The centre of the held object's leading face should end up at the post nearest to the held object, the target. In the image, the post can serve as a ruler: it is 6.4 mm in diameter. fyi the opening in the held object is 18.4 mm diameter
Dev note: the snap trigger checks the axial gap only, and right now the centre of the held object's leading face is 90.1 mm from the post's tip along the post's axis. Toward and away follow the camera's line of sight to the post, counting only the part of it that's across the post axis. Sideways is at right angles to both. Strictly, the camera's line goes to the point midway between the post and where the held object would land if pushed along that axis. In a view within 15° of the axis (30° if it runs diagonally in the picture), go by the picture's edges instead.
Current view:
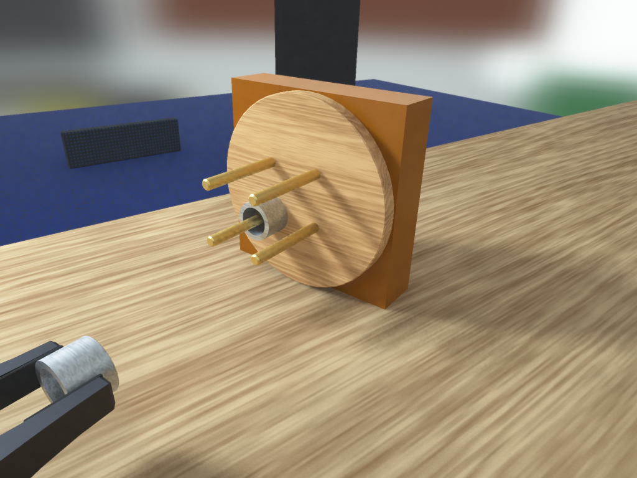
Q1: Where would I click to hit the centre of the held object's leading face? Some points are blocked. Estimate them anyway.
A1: [99, 363]
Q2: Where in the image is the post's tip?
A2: [254, 260]
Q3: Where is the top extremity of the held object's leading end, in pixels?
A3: [83, 336]
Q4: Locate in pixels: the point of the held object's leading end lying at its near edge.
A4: [110, 357]
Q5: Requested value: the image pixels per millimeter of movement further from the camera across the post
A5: 1.2
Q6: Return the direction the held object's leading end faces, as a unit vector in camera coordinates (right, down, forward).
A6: [0.58, -0.36, 0.73]
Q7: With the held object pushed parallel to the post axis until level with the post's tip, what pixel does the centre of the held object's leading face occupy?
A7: [257, 271]
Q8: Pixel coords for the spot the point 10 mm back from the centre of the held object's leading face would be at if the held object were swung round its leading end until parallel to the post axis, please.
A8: [75, 377]
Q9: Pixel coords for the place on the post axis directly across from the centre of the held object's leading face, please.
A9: [94, 349]
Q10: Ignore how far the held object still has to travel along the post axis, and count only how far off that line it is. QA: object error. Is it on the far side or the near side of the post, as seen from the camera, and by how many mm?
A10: Far side, 2.4 mm
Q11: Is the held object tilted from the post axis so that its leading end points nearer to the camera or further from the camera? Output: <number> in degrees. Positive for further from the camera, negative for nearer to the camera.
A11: 0
